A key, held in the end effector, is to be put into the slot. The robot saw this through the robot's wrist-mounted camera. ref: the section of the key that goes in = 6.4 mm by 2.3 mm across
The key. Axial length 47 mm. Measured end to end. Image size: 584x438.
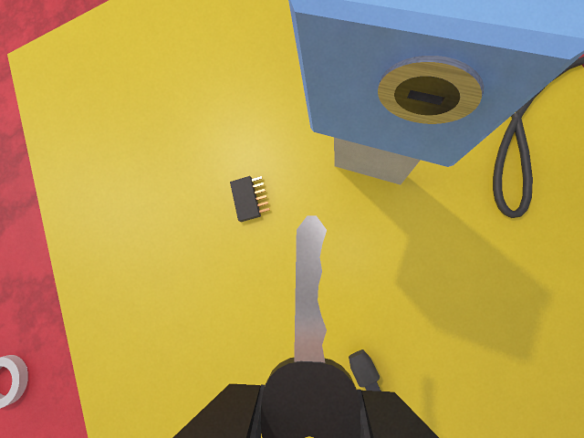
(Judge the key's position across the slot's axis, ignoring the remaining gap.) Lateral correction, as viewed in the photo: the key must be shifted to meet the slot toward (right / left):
Right
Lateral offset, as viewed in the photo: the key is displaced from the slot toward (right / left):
Left
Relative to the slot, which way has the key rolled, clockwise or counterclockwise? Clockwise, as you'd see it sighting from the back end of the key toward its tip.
Clockwise
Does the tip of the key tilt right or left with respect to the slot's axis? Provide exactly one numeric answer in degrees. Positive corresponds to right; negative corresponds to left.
-19
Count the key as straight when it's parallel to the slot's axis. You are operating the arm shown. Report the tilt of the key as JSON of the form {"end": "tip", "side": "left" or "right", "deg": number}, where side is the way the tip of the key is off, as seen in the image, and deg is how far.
{"end": "tip", "side": "left", "deg": 19}
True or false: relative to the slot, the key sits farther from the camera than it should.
True
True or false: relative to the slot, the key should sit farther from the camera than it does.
False
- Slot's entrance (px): (425,97)
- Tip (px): (311,216)
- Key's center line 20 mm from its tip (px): (310,313)
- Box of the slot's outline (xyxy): [407, 89, 445, 104]
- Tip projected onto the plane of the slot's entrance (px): (354,93)
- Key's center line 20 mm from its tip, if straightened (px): (280,307)
